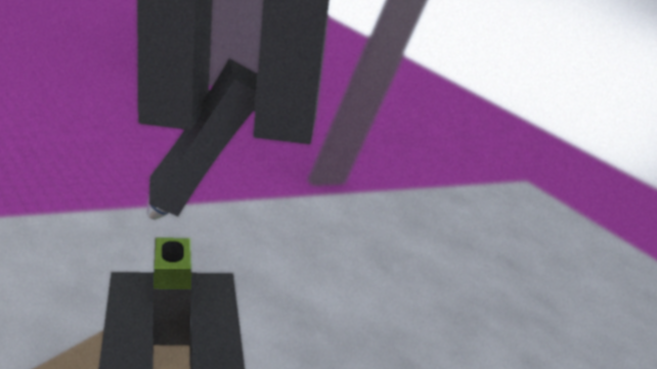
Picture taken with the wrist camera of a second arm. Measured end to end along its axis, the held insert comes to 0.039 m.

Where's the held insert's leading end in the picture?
[151, 213]
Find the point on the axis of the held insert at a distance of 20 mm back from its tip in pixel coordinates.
[197, 147]
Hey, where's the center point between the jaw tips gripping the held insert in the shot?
[229, 120]
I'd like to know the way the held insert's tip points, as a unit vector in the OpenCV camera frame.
[-0.50, 0.75, 0.43]
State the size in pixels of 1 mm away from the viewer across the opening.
2.5
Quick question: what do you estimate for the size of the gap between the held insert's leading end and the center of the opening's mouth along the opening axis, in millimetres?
11.7 mm
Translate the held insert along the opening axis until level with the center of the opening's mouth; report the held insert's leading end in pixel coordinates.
[152, 254]
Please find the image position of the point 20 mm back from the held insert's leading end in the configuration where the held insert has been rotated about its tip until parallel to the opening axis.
[151, 133]
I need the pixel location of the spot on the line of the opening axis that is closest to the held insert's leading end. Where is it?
[173, 209]
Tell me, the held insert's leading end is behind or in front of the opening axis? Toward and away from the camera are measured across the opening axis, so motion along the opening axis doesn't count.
in front
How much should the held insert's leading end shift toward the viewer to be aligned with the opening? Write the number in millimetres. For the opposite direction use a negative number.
-1.4
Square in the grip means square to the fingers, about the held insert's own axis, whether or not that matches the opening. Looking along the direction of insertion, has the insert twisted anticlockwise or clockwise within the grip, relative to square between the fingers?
anticlockwise
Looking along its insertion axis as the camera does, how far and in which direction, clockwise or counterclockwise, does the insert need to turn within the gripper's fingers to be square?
It needs to turn 19° clockwise in the fingers.
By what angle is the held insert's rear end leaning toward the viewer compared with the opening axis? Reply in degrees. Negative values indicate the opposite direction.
3
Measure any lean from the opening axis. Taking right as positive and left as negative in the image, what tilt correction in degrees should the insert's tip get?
30°
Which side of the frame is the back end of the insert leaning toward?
Right
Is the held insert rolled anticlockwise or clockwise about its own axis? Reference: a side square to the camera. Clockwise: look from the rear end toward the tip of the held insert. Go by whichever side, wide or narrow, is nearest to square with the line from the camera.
anticlockwise
